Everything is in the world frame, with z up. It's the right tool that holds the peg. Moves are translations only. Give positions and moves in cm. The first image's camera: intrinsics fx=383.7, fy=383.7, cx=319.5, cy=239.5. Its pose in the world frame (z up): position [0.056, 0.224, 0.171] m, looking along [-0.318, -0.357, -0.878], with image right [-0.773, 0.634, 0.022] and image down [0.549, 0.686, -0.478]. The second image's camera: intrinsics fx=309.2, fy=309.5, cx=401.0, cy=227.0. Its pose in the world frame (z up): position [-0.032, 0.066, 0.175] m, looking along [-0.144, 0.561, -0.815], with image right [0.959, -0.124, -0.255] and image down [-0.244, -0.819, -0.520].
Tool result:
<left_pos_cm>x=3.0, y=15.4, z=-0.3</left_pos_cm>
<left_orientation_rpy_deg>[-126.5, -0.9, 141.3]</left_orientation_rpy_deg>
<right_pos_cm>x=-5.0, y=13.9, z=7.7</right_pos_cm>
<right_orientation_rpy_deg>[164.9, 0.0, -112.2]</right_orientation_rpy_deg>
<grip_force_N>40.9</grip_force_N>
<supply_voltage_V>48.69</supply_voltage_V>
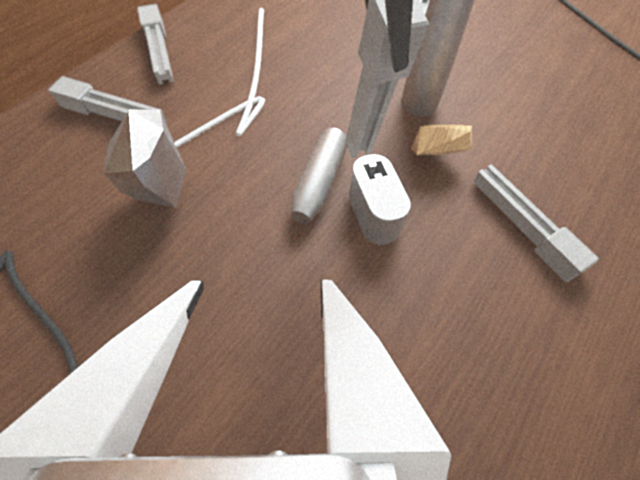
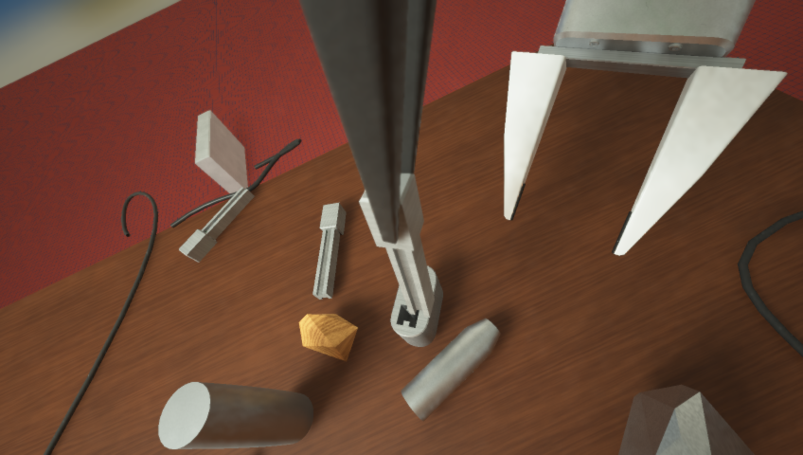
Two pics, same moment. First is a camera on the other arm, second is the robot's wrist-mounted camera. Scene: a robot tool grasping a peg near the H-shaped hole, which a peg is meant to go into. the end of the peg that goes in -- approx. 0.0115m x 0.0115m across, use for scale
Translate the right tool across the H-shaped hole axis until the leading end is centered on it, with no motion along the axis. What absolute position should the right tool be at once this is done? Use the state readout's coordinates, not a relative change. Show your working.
Now at x=-5.0, y=13.9, z=7.7
Move by x=-1.4, y=0.5, z=0.0
x: -5.0 - 1.4 = -6.4
y: 13.9 + 0.5 = 14.4
z: 7.7 + 0.0 = 7.7
Answer: x=-6.4, y=14.4, z=7.7

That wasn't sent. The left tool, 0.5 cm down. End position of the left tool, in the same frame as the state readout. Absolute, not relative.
x=3.0, y=15.4, z=-0.8
